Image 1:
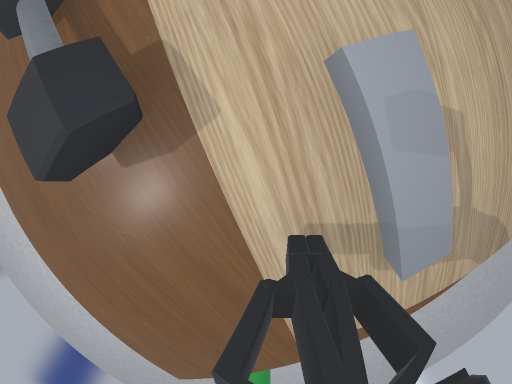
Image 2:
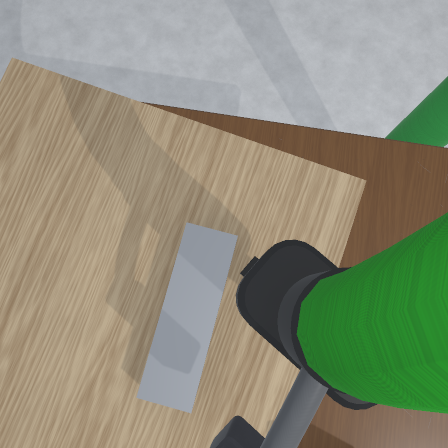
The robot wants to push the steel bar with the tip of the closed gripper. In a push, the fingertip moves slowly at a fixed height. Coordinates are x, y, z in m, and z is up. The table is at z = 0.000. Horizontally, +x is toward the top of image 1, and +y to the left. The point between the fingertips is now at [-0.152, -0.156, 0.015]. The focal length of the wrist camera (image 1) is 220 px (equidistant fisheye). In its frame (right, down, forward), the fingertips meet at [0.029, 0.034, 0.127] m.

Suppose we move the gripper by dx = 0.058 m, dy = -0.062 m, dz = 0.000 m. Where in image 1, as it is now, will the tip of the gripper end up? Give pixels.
[411, 159]

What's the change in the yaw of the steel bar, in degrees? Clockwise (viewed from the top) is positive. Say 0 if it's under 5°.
0

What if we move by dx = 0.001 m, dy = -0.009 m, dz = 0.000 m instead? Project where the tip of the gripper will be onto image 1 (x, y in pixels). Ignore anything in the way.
[318, 247]
